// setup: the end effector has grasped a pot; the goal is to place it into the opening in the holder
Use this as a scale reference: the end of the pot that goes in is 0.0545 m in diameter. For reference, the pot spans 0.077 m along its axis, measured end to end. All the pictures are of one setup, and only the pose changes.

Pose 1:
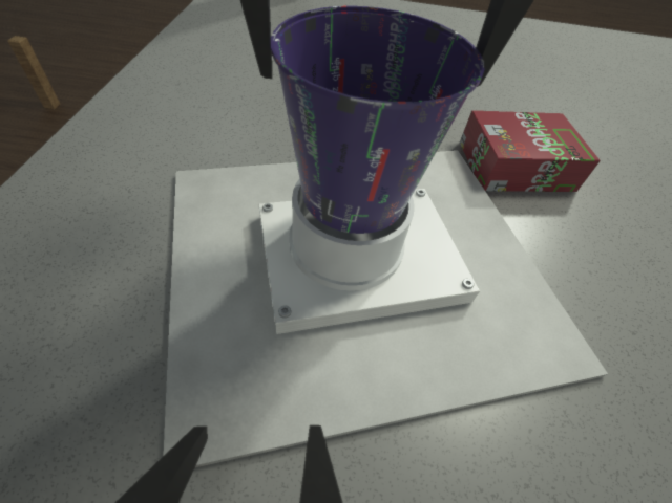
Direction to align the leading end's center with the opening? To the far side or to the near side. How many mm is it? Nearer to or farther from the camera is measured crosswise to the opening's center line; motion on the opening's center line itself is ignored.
0 mm

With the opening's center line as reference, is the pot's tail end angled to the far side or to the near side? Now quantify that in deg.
0°

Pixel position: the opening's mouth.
(353, 198)

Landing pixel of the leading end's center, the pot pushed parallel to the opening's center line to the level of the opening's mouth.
(353, 198)

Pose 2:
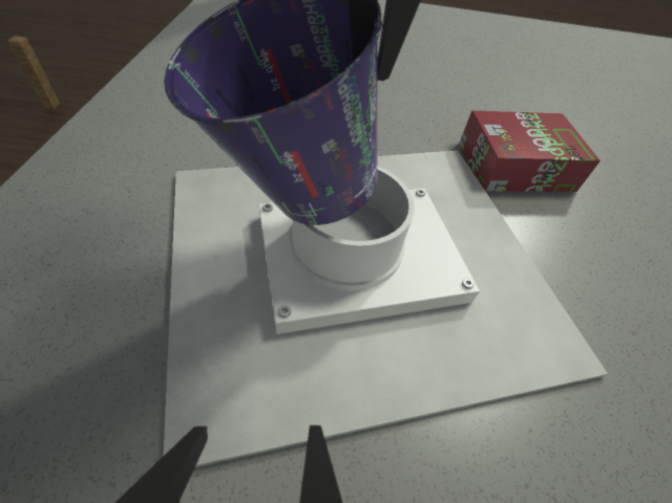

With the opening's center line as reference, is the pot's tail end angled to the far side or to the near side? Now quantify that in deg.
near side, 9°

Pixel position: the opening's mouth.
(353, 198)

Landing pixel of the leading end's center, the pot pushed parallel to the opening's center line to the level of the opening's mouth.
(324, 195)

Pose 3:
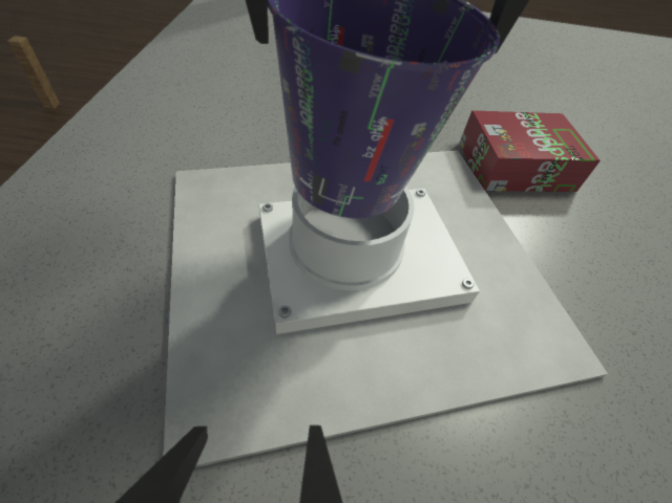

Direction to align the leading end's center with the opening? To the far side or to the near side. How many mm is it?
far side, 5 mm

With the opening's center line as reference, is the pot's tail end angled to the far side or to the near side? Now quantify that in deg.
far side, 1°

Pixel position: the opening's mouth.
(353, 198)

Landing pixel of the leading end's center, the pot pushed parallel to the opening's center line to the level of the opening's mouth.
(343, 203)

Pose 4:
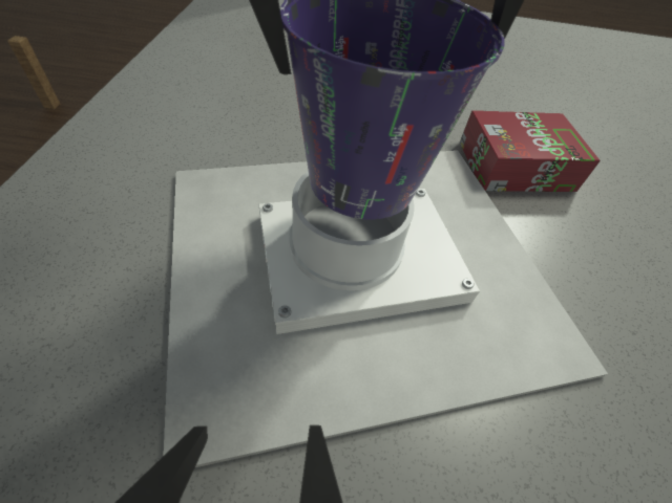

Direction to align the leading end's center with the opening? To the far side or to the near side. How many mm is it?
near side, 1 mm

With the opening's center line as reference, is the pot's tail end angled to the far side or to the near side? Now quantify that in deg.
0°

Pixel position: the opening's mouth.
(353, 198)

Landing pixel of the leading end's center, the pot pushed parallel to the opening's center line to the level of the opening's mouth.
(359, 198)
